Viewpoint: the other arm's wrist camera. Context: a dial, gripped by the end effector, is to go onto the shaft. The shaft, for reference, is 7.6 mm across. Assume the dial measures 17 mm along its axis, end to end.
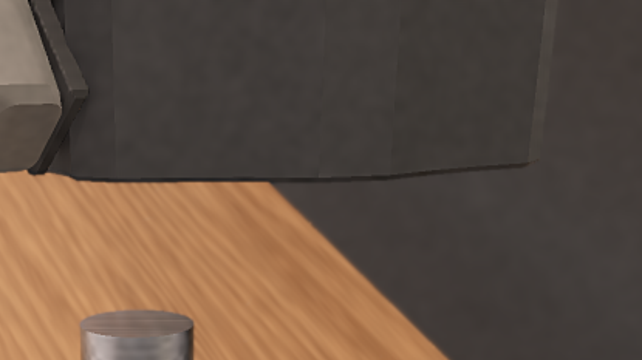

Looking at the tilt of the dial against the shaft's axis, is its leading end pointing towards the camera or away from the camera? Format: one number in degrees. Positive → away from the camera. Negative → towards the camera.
-1

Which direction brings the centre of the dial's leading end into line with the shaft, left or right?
left

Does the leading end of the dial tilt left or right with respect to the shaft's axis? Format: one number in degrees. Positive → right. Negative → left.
+1

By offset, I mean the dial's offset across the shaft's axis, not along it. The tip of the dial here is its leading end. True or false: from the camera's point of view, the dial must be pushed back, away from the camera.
False

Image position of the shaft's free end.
[136, 322]

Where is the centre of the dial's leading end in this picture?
[272, 164]

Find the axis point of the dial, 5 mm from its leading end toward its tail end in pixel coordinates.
[274, 87]

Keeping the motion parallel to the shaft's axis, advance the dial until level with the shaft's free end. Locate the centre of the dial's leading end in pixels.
[266, 298]
